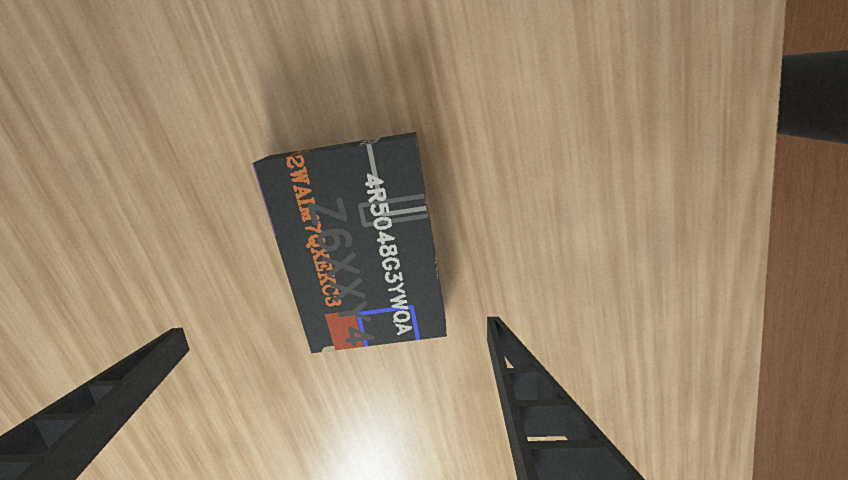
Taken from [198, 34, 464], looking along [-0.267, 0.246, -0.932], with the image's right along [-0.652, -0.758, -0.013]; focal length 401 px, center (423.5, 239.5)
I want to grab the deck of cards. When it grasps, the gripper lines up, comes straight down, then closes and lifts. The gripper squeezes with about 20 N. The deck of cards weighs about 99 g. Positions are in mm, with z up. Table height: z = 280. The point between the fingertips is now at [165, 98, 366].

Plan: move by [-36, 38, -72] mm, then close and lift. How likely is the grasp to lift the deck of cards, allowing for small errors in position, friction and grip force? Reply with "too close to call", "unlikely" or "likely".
too close to call

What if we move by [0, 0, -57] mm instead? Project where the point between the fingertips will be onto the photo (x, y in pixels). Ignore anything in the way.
[364, 254]

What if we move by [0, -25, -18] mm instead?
[403, 257]
